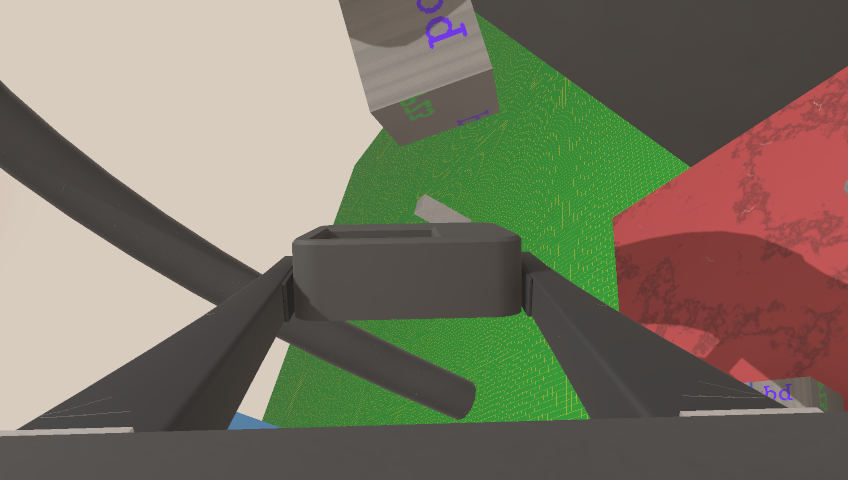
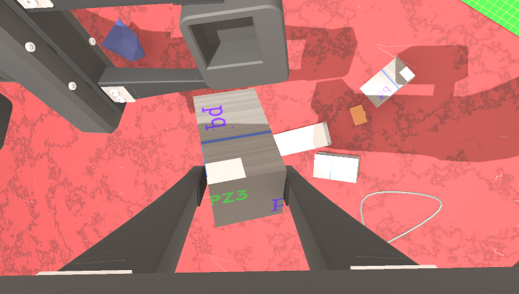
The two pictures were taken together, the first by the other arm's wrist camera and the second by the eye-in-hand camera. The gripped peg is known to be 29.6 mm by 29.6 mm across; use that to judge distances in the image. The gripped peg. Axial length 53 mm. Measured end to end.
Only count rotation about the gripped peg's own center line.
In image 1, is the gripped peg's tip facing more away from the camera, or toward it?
Toward
